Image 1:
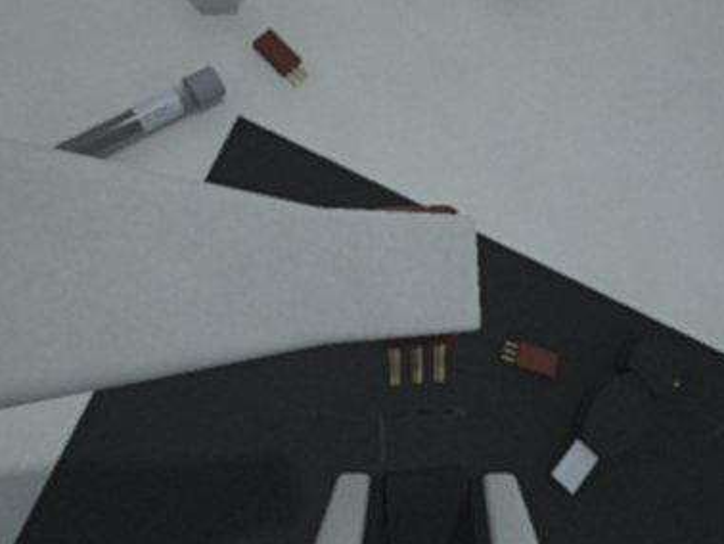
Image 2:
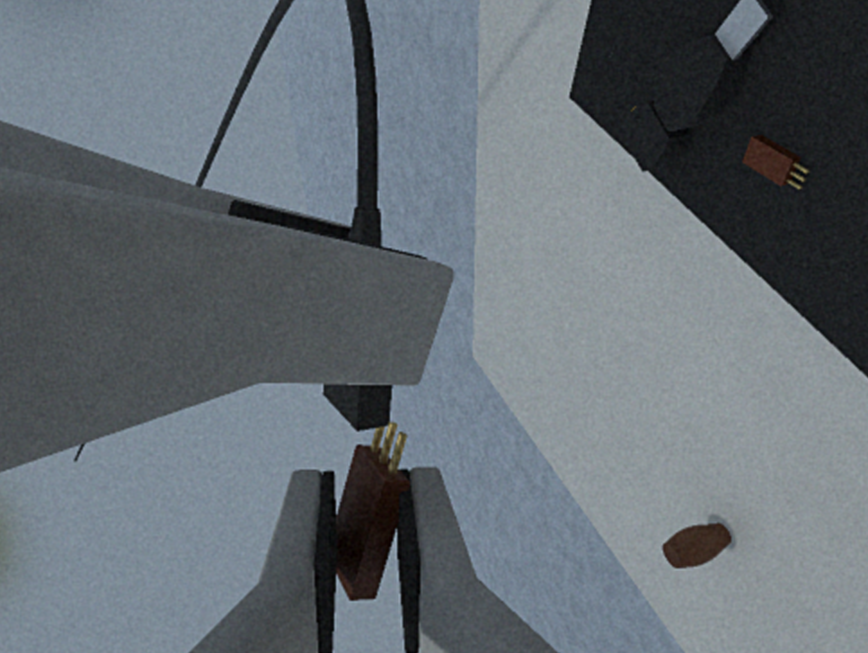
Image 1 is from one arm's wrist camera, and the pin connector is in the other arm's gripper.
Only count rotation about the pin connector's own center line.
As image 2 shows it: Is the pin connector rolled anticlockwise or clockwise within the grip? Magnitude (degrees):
anticlockwise, 22°

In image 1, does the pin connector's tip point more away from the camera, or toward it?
away
